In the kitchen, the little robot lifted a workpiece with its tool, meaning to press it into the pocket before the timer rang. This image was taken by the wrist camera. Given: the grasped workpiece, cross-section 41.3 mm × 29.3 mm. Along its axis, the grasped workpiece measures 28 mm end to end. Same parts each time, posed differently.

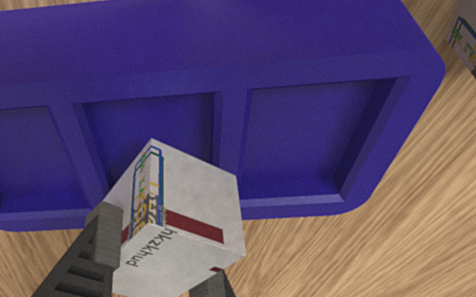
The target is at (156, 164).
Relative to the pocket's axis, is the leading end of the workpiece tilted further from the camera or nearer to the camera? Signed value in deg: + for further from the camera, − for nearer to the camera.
0

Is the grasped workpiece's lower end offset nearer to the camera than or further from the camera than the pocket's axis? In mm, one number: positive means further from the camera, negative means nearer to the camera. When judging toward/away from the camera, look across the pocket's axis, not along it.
7.5

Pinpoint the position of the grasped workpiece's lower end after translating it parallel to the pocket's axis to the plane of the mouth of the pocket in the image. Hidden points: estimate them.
(159, 180)

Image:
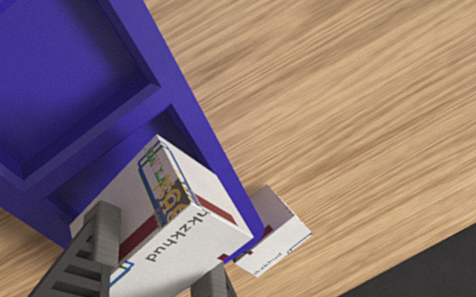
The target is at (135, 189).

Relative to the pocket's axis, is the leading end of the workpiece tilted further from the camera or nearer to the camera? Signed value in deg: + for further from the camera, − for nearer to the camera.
-3

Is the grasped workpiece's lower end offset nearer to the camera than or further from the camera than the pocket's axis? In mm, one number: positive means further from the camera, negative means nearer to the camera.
-2.6

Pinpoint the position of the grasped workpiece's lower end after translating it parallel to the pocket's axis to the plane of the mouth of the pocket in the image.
(135, 183)

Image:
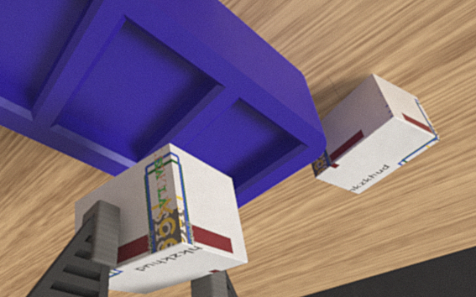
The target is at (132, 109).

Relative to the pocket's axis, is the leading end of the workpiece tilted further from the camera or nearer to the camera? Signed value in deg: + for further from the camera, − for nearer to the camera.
-10

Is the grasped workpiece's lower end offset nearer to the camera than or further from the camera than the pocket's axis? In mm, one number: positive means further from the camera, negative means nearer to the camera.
5.6

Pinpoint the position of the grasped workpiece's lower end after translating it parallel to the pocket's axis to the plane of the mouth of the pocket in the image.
(152, 122)

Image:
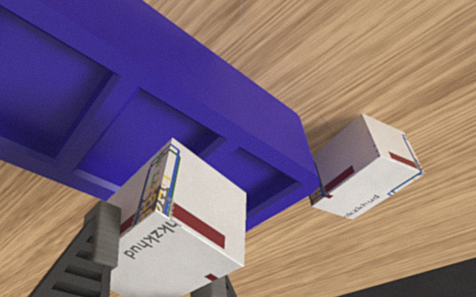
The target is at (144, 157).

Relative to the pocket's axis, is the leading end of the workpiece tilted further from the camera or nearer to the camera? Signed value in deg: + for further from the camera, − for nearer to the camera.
7

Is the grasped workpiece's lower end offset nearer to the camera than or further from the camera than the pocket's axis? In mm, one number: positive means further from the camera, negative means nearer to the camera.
-10.2

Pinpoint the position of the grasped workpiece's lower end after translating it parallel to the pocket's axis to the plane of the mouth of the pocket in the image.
(166, 138)

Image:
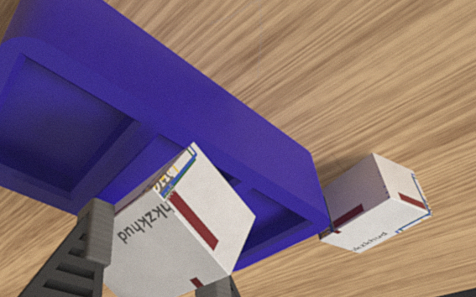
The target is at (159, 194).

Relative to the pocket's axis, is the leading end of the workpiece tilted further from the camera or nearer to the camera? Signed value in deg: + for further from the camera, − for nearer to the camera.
19

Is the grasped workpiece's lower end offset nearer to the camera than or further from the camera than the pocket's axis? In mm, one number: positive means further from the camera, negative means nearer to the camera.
-16.7

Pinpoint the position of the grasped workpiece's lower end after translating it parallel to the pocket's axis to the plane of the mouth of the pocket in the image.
(178, 166)

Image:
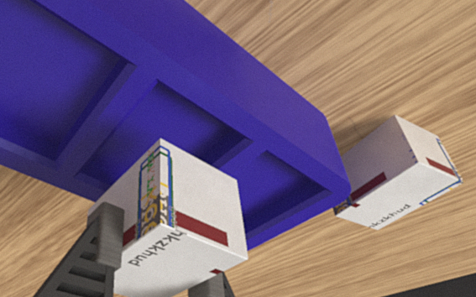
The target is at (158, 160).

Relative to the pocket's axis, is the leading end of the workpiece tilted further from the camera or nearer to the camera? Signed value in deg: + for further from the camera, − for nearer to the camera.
0

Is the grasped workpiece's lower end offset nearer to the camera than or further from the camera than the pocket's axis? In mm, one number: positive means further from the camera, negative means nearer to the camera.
0.0

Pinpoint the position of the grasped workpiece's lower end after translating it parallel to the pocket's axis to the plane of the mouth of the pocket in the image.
(158, 160)

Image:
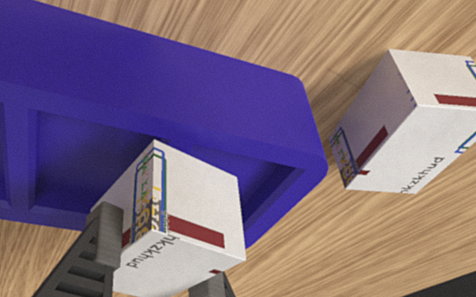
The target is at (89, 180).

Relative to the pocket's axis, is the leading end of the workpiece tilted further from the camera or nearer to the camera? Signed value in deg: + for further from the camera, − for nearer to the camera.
-2

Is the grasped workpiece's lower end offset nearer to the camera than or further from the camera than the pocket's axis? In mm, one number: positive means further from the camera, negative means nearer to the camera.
-4.0

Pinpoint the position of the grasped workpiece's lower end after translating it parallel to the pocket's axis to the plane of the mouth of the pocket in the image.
(158, 178)

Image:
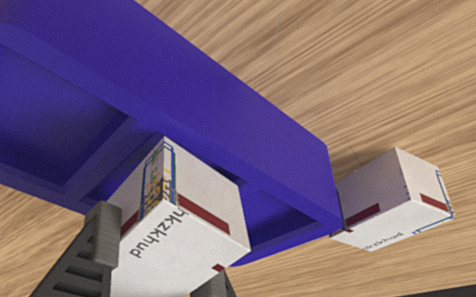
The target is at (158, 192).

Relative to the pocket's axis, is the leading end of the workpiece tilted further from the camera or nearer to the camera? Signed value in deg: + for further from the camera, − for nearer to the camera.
17

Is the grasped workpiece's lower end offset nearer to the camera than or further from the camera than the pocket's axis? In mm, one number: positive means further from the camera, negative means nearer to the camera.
-9.8

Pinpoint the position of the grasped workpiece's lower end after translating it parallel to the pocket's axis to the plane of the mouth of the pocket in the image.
(162, 177)
